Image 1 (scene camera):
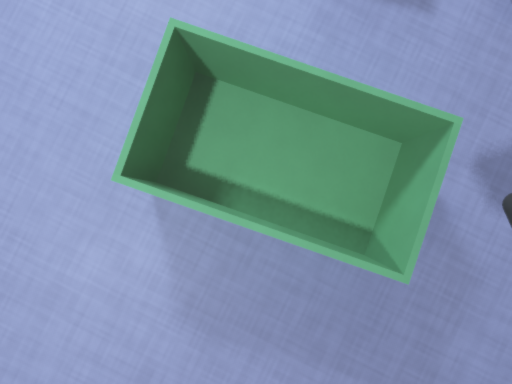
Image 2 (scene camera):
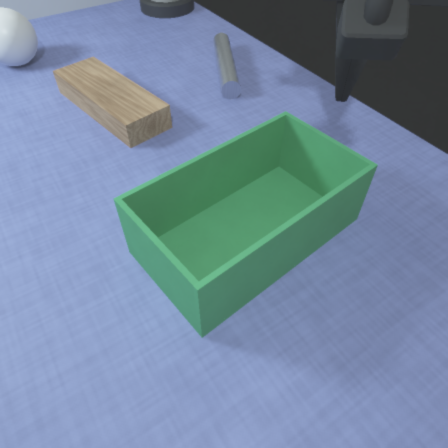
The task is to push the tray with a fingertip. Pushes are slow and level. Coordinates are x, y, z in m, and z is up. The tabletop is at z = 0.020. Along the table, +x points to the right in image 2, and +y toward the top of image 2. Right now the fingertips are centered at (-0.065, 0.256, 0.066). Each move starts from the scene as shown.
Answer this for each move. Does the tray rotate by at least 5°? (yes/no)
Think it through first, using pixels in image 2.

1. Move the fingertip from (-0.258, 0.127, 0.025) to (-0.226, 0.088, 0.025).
Center of mass: (248, 216)
Path: (121, 232) to (155, 271)
Looking along the push, its line passes 0.079 m right of the center of mass.
Pushing on the right turns it counterclockwise.
Answer: yes

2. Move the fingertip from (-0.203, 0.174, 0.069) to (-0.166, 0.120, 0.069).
Center of mass: (248, 216)
Path: (189, 151) to (237, 199)
Looking along the push, its line passes 0.012 m right of the center of mass.
Pushing on the right turns it counterclockwise.
Answer: yes
